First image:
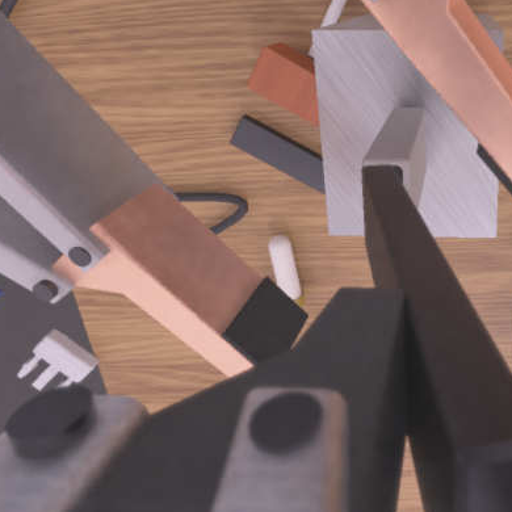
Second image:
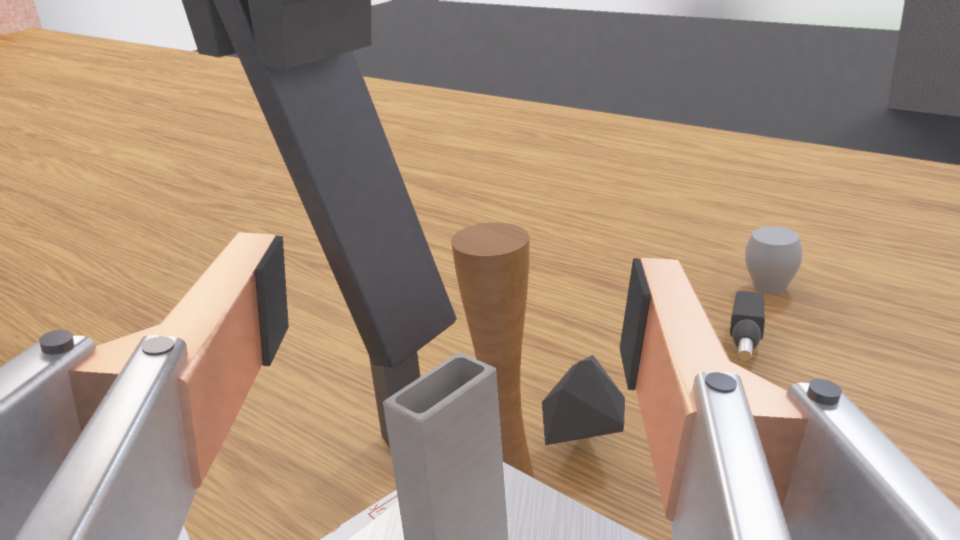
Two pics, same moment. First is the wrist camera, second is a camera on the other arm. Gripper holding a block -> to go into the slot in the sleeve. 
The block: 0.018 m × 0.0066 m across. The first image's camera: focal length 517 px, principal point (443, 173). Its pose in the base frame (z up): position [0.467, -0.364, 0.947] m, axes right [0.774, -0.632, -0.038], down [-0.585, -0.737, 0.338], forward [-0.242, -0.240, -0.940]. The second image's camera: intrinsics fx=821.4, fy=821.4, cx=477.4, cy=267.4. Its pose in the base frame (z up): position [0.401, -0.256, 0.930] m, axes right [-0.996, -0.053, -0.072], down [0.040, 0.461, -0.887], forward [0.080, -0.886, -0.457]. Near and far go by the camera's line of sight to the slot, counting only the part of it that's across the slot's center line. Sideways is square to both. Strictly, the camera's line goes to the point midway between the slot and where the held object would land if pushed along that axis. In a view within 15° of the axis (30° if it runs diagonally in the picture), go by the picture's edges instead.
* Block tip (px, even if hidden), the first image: (378, 205)
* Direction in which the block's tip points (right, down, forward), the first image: [-0.22, -0.24, 0.94]
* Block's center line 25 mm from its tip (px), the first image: (394, 250)
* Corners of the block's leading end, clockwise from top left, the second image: (377, 365), (437, 320), (454, 322), (394, 369)
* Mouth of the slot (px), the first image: (387, 204)
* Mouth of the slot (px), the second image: (440, 383)
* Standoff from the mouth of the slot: 12.0 mm
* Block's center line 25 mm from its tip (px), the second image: (368, 225)
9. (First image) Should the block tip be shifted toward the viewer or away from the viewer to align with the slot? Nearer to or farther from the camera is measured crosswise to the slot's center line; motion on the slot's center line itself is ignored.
Away
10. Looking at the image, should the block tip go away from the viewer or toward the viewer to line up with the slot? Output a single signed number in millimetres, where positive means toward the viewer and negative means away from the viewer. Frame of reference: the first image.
-4.5
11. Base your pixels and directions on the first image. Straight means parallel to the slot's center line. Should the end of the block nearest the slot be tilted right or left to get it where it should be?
right
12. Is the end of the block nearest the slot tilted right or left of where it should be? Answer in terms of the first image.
left
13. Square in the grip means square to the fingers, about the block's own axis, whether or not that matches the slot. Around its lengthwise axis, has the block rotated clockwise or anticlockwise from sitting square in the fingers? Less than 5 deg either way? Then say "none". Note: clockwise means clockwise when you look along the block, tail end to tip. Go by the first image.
none
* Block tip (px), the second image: (416, 343)
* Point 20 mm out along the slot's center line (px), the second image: (430, 297)
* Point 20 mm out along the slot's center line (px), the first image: (373, 243)
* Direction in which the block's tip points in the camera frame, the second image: [0.33, 0.88, 0.34]
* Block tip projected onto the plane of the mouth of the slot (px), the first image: (386, 185)
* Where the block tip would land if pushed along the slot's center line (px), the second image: (423, 395)
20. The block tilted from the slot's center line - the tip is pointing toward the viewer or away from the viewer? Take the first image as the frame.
Away
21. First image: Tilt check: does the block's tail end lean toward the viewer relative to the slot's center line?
Yes
